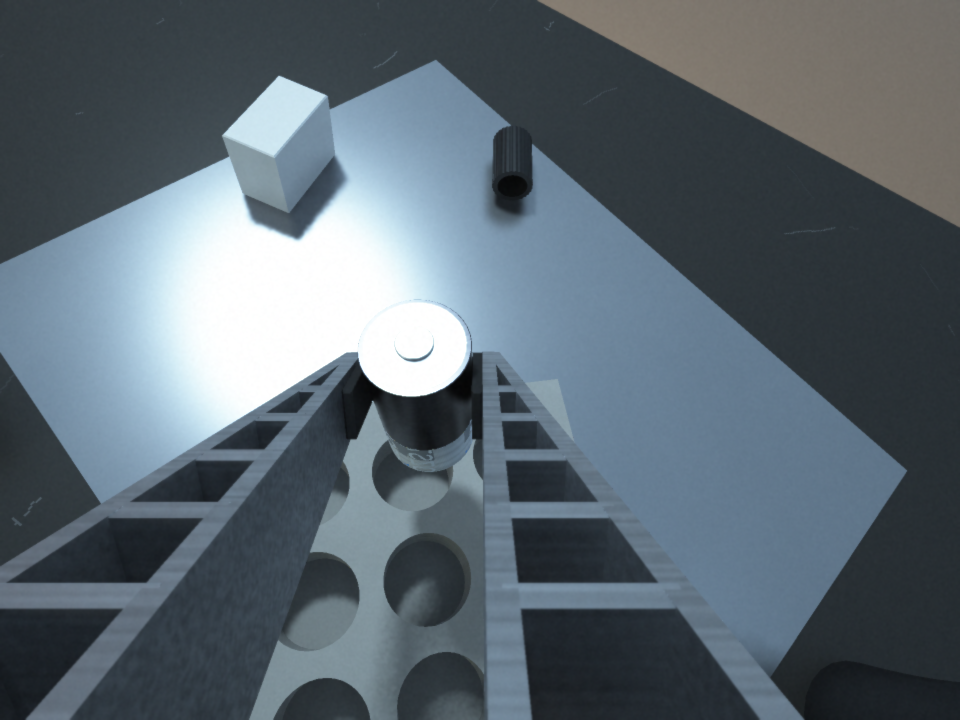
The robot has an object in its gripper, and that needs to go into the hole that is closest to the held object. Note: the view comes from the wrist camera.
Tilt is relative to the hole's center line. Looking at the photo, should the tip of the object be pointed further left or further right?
It should be pointed further left.

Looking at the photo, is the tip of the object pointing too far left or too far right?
It's pointing too far right.

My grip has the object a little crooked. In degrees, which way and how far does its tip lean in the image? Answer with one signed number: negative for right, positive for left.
-8°

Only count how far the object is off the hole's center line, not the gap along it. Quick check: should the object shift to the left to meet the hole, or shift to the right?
It should shift to the left.

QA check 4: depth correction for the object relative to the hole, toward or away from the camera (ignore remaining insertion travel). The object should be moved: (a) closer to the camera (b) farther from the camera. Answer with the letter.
a

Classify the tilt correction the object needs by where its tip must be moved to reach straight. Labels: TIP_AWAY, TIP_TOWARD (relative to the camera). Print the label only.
TIP_AWAY

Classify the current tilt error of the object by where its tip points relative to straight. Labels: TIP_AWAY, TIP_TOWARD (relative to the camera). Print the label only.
TIP_TOWARD

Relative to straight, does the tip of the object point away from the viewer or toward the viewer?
toward
